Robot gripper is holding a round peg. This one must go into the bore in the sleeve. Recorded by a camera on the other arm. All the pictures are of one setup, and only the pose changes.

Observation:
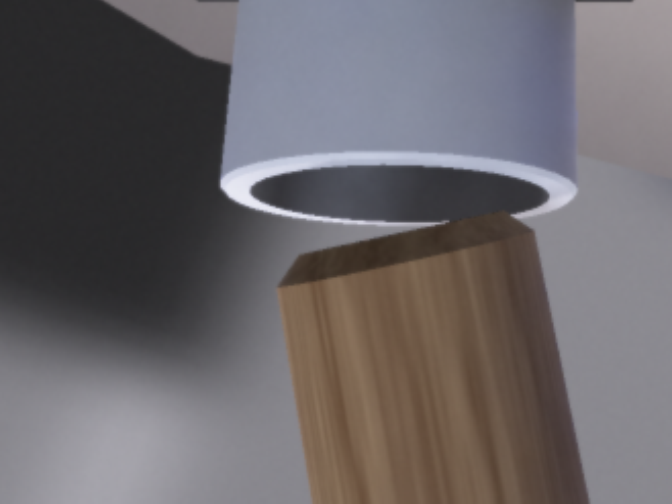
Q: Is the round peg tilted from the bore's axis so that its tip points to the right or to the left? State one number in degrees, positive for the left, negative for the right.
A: 13.0
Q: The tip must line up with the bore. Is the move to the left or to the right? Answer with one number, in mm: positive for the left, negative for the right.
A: 0.2
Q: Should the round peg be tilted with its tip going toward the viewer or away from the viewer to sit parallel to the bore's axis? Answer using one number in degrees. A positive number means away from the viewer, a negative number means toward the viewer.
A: 9.3

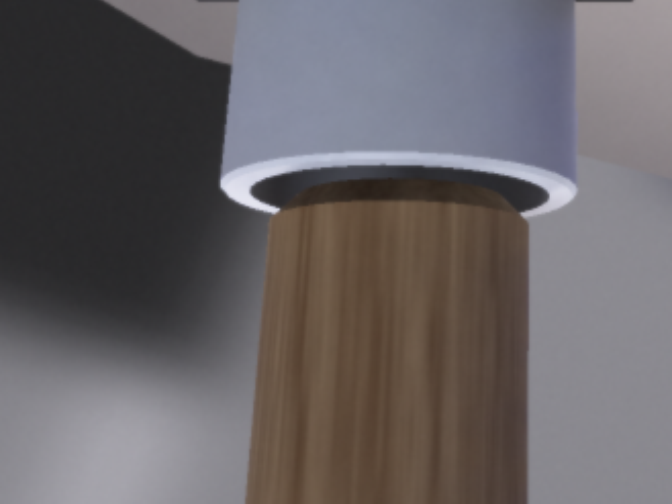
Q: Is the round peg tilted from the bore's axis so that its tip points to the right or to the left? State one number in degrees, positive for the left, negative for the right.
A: 0.0
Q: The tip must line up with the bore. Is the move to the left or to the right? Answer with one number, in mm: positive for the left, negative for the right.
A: 0.0
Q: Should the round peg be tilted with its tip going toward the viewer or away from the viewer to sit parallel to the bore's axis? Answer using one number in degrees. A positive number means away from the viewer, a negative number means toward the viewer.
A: 0.0

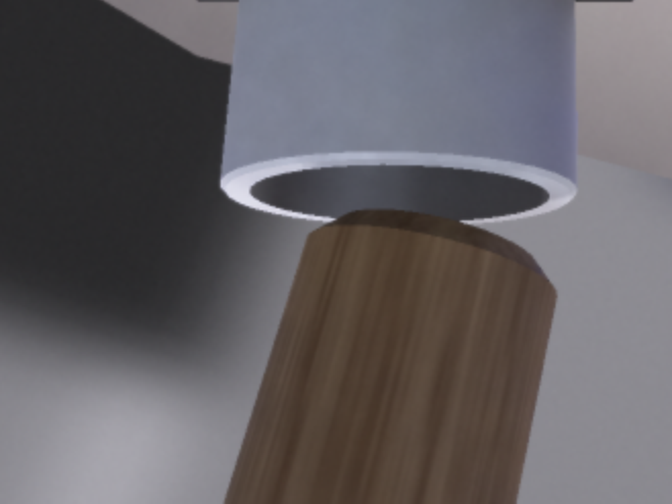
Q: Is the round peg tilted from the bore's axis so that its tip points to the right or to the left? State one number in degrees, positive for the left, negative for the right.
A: -12.3
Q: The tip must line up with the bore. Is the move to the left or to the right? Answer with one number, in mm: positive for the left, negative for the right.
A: 2.9
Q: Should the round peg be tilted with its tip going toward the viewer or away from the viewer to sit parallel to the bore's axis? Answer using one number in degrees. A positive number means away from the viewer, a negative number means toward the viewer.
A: -6.5
